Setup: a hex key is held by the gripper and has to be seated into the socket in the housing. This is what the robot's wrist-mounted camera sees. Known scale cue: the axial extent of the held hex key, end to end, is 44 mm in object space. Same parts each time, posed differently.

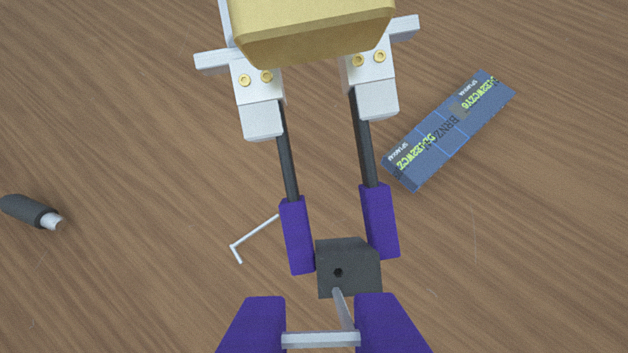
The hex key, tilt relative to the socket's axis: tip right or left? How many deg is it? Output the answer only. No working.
left, 1 deg

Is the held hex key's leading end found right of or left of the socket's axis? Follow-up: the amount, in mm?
left, 2.6 mm

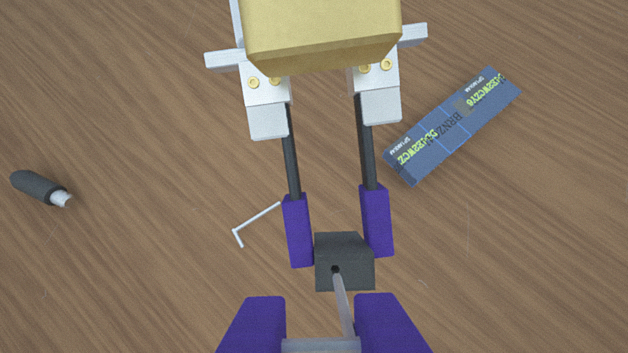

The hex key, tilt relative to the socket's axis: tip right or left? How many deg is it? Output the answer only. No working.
0 deg

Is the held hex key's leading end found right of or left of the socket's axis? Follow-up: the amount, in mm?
0.0 mm

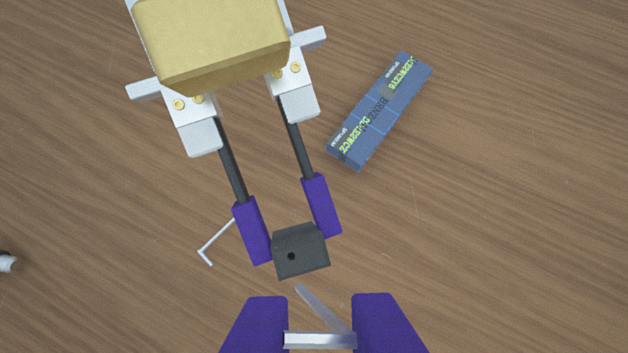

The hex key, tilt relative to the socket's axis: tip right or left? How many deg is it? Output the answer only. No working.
left, 11 deg

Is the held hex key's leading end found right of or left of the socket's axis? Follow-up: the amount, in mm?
right, 1.8 mm

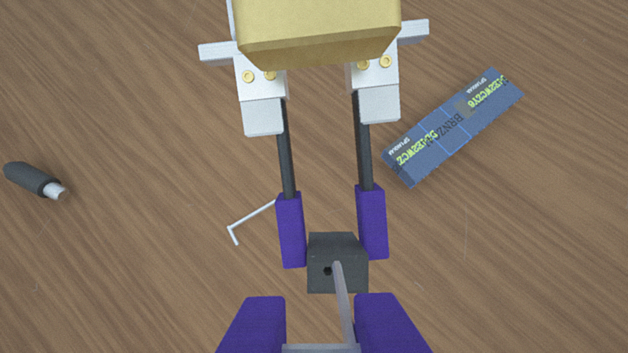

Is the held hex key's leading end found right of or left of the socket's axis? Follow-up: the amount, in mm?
right, 3.6 mm

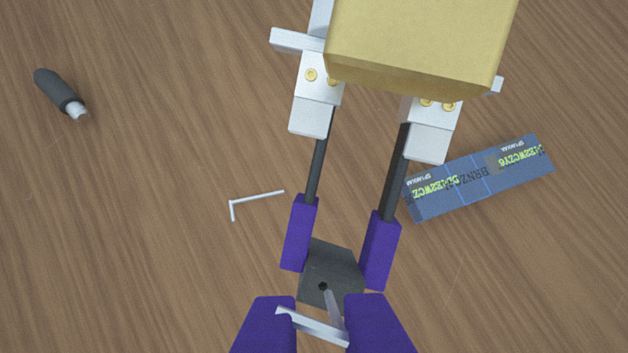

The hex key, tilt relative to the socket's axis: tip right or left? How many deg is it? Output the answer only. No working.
left, 2 deg

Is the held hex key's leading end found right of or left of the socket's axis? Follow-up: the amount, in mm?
right, 1.7 mm

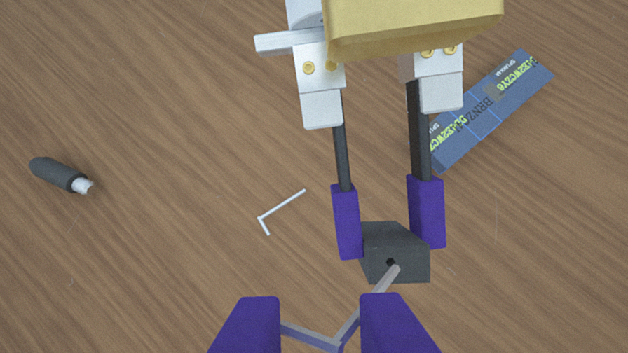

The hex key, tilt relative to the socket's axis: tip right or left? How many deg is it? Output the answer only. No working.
right, 33 deg

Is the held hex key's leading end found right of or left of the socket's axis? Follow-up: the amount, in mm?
left, 1.5 mm

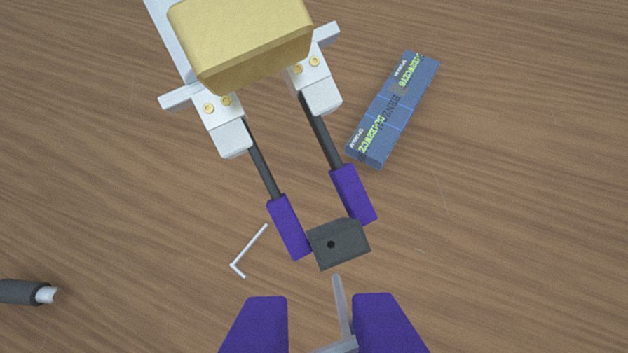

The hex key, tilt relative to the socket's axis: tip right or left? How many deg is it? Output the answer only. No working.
right, 4 deg

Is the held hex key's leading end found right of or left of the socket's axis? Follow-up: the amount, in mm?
left, 0.6 mm

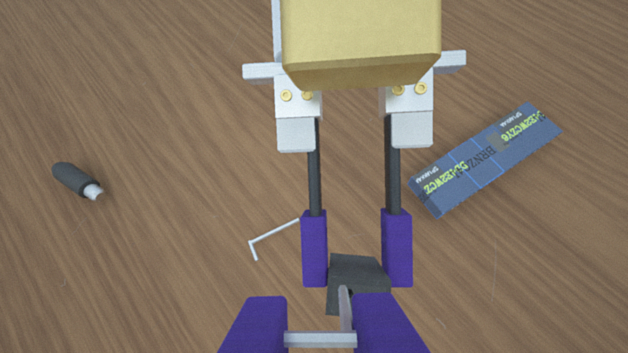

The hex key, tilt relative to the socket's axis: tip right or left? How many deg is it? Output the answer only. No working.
left, 1 deg

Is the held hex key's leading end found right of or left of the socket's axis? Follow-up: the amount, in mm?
left, 1.8 mm
